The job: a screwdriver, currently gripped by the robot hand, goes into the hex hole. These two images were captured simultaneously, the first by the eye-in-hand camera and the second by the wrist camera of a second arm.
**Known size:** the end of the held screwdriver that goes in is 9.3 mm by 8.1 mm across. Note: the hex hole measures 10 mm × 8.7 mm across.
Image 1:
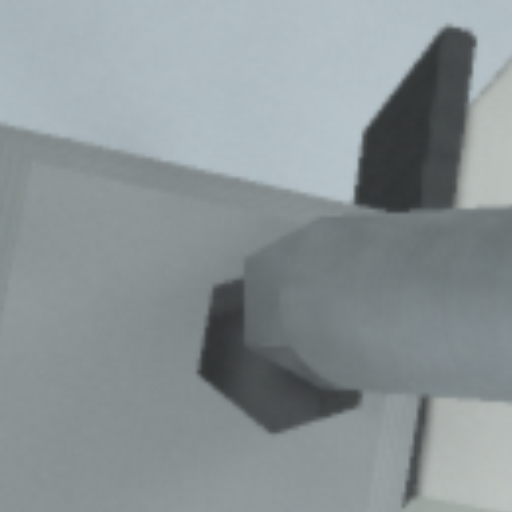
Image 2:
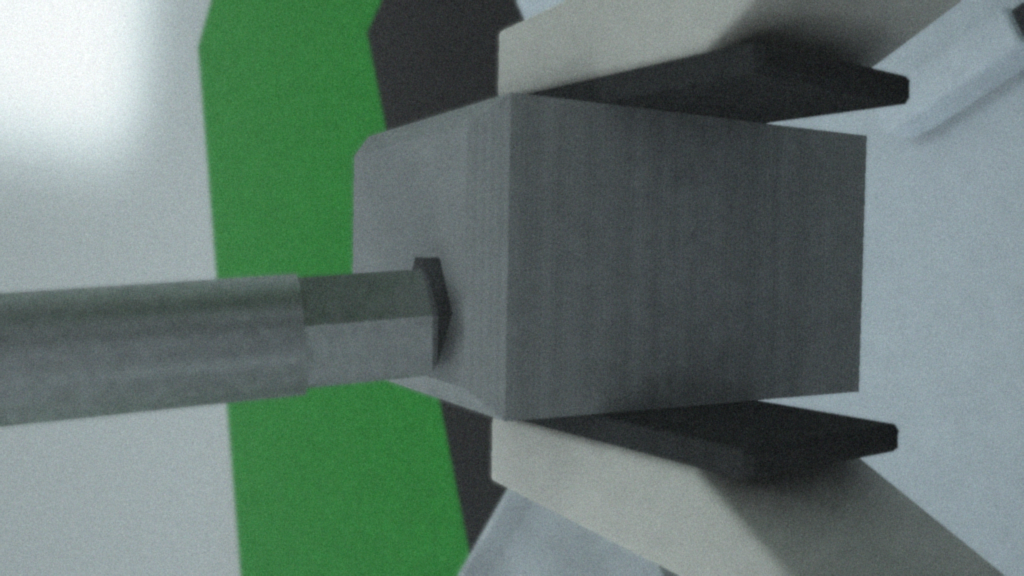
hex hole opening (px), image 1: (287, 347)
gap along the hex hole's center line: 1.0 mm

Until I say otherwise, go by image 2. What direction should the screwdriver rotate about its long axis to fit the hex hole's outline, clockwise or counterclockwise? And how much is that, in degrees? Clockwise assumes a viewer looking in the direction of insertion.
clockwise, 12°
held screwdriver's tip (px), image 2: (427, 323)

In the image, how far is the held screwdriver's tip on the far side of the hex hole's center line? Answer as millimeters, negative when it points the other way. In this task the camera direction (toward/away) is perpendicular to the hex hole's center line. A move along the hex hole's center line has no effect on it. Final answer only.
-2.5

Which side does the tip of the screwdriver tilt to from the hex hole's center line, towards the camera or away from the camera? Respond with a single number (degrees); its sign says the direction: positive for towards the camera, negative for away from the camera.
12

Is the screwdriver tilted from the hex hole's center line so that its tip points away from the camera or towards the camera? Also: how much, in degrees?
towards, 12°
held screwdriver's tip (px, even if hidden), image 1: (317, 302)
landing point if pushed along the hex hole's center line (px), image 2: (439, 323)
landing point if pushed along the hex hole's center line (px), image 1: (313, 306)
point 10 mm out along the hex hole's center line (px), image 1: (332, 308)

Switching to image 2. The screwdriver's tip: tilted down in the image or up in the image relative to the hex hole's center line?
up

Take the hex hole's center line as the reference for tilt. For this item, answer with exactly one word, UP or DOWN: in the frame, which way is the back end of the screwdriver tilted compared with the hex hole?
DOWN
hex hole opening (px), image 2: (426, 309)
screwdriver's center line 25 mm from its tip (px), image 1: (462, 304)
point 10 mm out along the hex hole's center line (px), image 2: (308, 310)
